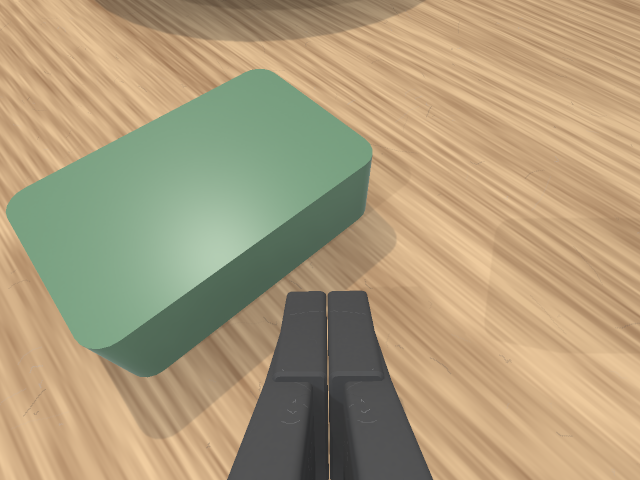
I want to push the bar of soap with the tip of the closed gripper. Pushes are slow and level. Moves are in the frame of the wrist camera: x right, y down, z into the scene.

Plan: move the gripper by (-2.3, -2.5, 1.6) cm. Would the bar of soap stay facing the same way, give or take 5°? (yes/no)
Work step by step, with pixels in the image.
The push goes from (327, 338) to (236, 226).
In the image, it goes mostly up.
The center of mass is at (209, 204). Projected to the push's height, it's at (203, 191).
The push's line passes through the center of mass.
Pushing up, through the center of mass, slides it with almost no turn.
Answer: yes

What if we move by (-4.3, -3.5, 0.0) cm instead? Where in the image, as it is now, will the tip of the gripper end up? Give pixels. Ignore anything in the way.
(131, 174)

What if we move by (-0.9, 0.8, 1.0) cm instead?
(291, 359)
